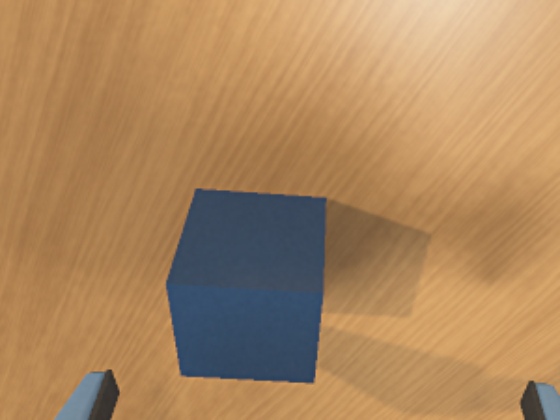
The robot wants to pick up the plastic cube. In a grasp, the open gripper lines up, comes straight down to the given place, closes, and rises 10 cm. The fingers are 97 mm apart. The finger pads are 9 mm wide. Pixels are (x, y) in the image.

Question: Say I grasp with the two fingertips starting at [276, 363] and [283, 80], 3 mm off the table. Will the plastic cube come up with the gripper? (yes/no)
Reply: yes
